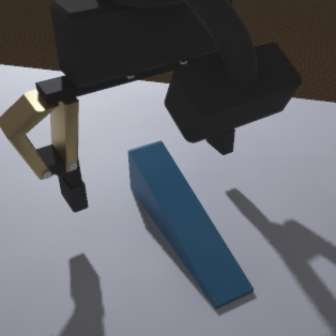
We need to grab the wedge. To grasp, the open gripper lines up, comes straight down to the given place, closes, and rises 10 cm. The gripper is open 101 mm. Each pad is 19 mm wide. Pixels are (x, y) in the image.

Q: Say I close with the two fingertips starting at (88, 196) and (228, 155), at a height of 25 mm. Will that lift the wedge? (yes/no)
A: yes
